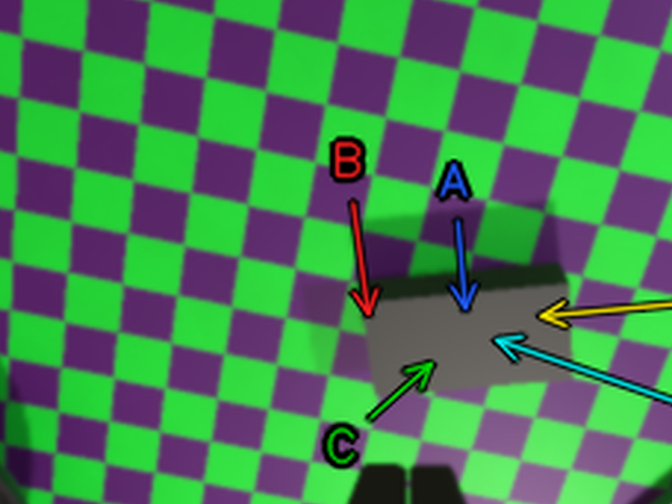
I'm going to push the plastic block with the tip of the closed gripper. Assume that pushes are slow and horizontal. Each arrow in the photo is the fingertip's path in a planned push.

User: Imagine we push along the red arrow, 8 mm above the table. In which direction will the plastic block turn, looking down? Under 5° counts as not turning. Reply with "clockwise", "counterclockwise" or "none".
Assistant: counterclockwise
